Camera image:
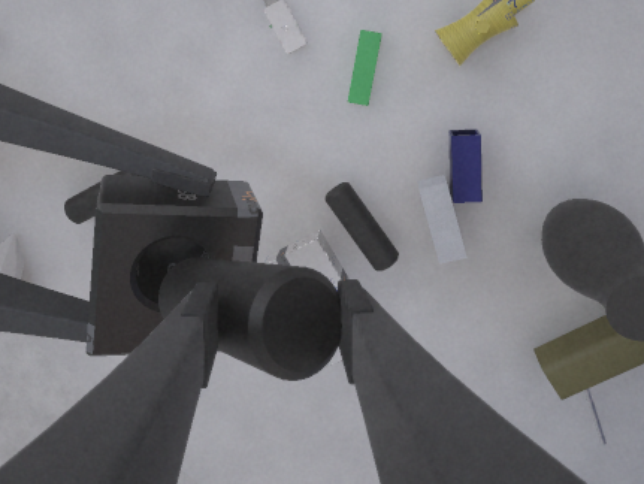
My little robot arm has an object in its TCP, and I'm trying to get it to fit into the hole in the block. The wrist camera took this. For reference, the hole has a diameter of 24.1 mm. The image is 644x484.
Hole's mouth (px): [174, 275]
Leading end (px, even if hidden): [193, 294]
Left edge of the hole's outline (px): [135, 282]
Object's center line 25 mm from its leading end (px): [223, 302]
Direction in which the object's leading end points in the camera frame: [-0.49, 0.17, 0.85]
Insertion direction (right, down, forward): [-0.27, -0.26, 0.93]
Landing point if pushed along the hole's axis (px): [189, 273]
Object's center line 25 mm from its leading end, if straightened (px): [200, 345]
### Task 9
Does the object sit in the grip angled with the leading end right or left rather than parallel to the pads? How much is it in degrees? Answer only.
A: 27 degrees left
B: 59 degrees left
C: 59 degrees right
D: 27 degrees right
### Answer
A
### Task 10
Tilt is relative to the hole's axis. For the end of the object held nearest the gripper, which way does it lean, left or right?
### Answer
right
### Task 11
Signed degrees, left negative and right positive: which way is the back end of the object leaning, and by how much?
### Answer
+17°
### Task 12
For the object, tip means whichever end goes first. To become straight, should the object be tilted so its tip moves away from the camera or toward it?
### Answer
It should be tilted so its tip moves toward the camera.
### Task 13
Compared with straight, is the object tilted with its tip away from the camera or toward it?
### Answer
It's tilted with its tip away from the camera.
